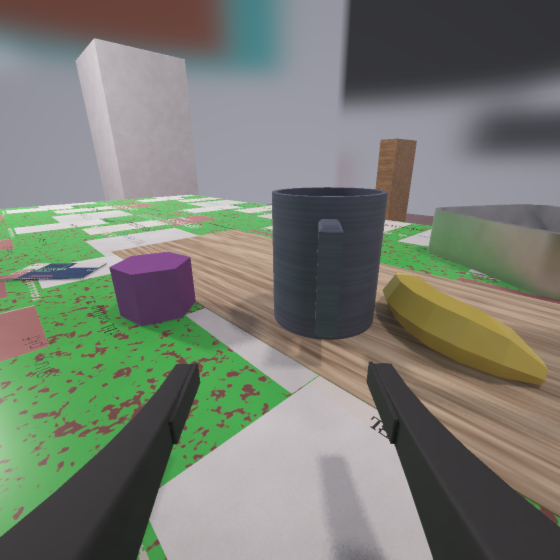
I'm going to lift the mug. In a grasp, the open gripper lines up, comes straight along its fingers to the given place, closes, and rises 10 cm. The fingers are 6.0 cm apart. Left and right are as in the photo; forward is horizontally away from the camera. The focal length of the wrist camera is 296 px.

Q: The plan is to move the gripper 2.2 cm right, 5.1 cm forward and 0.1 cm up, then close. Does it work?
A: No.

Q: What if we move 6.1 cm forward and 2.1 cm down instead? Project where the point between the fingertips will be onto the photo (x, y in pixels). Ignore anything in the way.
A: (282, 332)

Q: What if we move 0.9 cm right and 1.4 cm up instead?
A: (310, 337)
